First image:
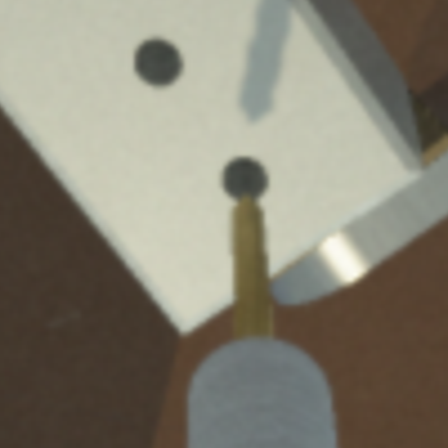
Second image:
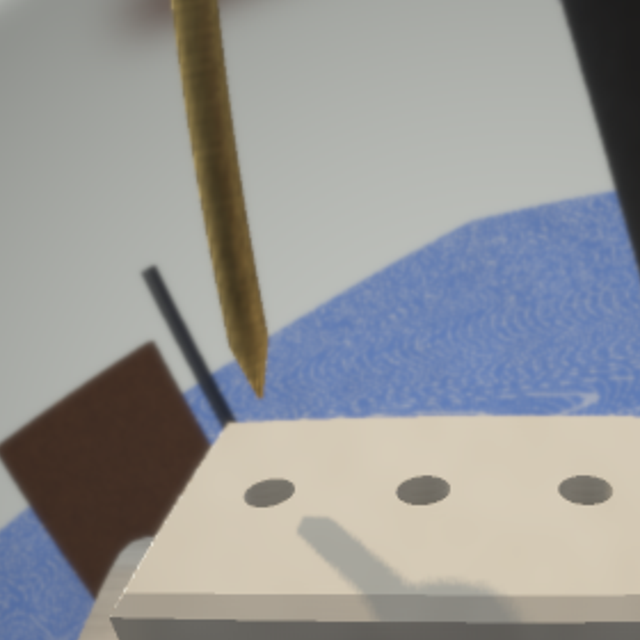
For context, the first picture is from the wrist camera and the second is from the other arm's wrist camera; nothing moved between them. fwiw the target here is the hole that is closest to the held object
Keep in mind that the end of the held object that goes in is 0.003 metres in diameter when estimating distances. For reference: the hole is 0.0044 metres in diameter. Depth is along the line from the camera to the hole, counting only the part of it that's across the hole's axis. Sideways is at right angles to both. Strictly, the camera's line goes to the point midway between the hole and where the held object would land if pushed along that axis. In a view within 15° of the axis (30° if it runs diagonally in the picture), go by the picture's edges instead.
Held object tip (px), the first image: (245, 197)
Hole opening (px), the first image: (244, 179)
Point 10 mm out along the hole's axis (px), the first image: (246, 217)
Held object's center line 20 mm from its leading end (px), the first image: (252, 288)
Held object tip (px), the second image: (260, 397)
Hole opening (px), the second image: (269, 492)
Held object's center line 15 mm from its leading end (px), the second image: (222, 202)
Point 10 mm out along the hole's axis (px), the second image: (247, 381)
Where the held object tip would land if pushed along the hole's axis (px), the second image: (280, 498)
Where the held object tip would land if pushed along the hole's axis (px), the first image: (244, 163)
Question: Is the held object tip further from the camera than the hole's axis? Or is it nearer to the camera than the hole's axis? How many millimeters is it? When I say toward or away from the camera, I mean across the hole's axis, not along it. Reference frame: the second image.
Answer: 1.3 mm nearer
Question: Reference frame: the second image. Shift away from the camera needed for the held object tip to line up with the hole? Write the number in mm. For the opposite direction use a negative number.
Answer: 1.3
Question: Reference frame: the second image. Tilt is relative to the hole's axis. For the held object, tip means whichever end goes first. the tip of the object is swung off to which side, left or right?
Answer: right
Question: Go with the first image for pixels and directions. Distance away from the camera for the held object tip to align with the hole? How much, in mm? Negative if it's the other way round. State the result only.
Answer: 1.5
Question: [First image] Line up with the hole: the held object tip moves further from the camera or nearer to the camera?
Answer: Further
